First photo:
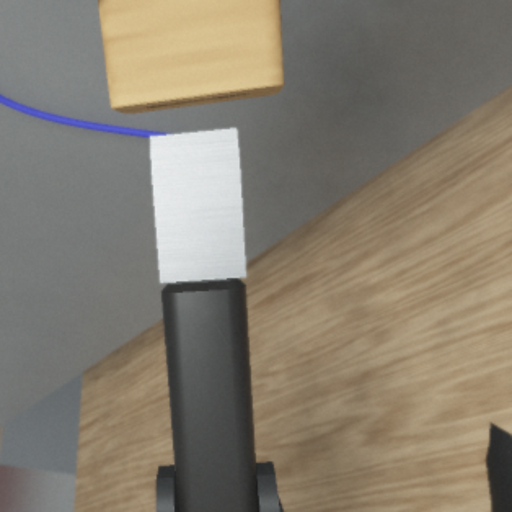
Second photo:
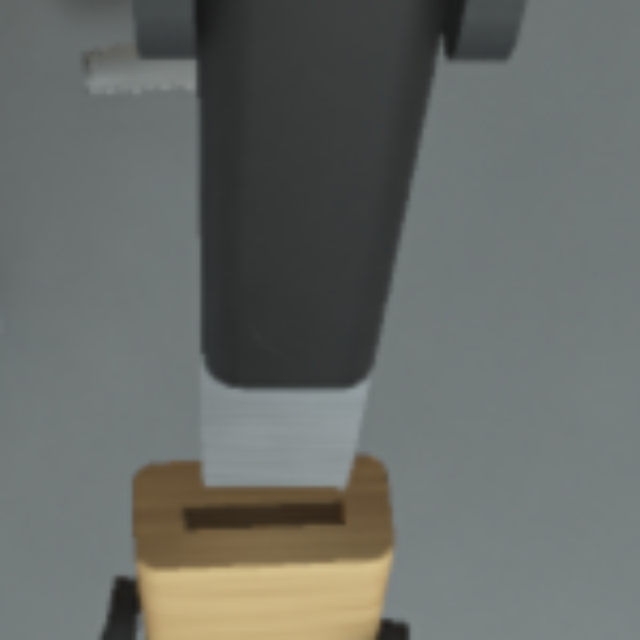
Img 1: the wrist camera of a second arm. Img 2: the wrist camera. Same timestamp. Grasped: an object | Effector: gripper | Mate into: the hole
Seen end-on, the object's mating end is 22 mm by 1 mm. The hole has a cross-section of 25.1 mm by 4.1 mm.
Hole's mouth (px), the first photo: (196, 100)
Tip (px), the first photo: (193, 132)
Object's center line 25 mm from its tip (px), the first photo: (199, 233)
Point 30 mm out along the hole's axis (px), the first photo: (206, 223)
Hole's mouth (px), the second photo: (264, 515)
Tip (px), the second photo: (274, 485)
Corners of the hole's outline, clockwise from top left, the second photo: (183, 507), (343, 500), (345, 523), (184, 529)
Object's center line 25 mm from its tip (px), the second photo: (283, 397)
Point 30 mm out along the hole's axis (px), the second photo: (268, 394)
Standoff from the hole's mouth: 0.0073 m
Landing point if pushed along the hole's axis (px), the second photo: (273, 511)
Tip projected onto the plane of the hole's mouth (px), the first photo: (190, 102)
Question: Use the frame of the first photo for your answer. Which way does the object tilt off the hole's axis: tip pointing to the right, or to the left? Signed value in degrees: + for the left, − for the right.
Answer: -1.3
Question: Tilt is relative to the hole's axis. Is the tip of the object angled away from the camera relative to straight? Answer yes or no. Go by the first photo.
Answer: yes
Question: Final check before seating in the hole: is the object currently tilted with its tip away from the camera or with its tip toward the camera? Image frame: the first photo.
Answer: It is tilted with its tip 6.5° away from the camera.
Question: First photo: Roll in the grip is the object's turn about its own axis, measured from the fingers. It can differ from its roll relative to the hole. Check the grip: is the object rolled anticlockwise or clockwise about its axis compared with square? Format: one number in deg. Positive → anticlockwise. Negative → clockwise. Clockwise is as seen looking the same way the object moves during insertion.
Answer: -0.1
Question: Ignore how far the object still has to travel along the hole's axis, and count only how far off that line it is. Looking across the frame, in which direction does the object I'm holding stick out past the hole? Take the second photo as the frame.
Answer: To the right.
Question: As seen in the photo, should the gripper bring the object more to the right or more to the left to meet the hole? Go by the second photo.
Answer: It should bring it more to the left.
